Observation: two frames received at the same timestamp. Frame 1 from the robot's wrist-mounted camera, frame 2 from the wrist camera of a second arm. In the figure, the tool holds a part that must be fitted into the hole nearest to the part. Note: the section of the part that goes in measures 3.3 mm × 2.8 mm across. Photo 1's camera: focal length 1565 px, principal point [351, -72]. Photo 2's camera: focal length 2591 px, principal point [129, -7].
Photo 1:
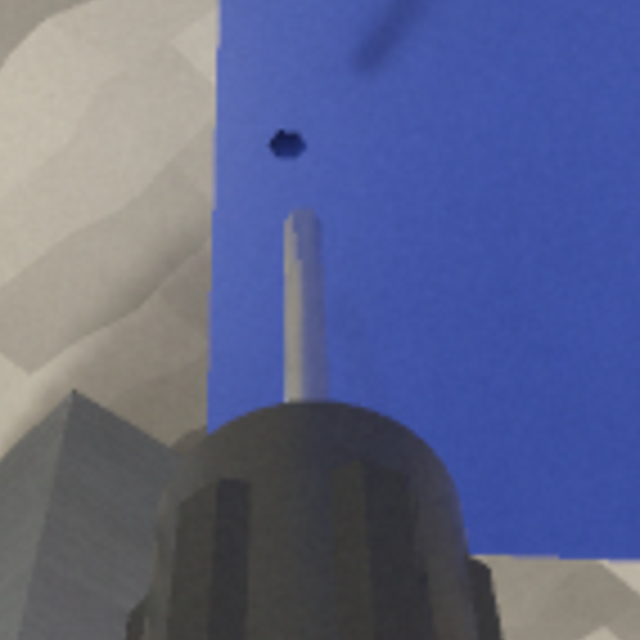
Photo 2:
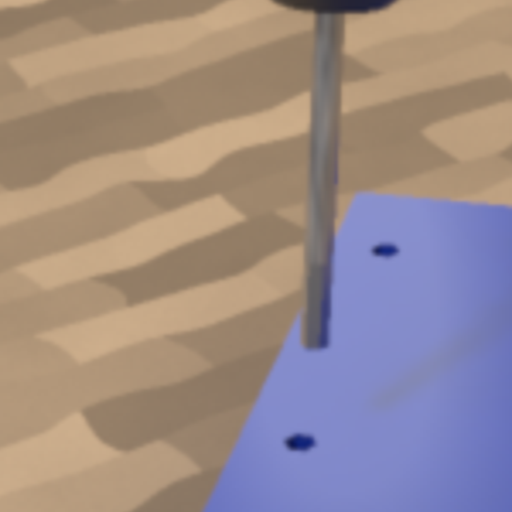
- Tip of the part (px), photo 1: [302, 221]
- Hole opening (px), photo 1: [287, 145]
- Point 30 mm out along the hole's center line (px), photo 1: [272, 363]
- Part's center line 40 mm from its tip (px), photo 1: [309, 508]
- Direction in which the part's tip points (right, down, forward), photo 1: [-0.04, -0.29, 0.96]
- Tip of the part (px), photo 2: [314, 346]
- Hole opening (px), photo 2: [300, 442]
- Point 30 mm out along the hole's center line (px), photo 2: [291, 205]
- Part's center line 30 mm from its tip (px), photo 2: [326, 83]
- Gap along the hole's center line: 12.4 mm
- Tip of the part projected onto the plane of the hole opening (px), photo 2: [317, 441]
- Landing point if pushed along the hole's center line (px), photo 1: [306, 141]

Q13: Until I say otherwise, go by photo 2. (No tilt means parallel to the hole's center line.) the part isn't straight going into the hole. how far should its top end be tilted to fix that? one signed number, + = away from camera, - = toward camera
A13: -10°

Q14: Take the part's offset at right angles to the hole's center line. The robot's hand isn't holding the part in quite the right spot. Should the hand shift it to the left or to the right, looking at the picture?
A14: It should shift it to the left.

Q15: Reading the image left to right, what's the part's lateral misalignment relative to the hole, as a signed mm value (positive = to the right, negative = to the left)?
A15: +1.9 mm

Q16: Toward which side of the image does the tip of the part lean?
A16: Left

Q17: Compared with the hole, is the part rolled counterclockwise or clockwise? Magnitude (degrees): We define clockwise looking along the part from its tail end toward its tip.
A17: Unclear from this view: somewhere between 15° clockwise and 23° counterclockwise. I'd look again from closer, or from another side.

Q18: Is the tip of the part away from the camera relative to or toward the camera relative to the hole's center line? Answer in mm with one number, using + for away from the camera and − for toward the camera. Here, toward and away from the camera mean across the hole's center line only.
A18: 0.1

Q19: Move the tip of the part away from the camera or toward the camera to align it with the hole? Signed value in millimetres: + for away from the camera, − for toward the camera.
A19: -0.1

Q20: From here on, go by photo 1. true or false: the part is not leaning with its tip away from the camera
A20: false

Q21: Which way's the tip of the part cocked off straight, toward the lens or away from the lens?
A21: Away
